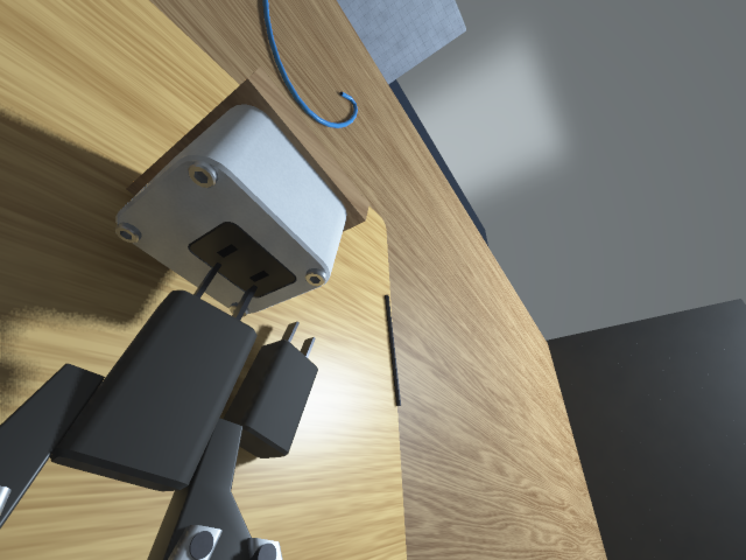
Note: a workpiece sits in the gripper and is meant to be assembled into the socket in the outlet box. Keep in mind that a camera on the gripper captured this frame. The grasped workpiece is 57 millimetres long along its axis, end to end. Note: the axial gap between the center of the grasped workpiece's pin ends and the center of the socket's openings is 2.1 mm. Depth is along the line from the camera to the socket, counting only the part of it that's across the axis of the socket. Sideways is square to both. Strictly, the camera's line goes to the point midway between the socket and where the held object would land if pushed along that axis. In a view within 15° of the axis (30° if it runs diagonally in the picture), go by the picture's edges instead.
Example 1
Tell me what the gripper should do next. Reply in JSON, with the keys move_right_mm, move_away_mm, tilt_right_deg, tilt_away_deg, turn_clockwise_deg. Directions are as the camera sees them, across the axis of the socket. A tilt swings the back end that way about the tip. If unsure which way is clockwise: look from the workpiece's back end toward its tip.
{"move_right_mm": 0.5, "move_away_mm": -6.0, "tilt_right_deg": 2, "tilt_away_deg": -2, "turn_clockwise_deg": 11}
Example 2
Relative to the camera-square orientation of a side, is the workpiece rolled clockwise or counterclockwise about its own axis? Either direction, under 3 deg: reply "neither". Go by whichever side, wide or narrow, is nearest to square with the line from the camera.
Clockwise
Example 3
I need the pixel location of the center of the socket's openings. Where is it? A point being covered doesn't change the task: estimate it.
[243, 264]
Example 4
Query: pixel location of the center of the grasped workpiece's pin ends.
[234, 278]
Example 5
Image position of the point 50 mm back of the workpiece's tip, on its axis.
[136, 443]
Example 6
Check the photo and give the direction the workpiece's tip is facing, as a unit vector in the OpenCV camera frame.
[0.15, -0.73, 0.66]
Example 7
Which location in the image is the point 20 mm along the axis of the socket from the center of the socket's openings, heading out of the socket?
[216, 315]
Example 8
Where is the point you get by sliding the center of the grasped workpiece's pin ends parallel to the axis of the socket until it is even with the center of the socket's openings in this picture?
[236, 273]
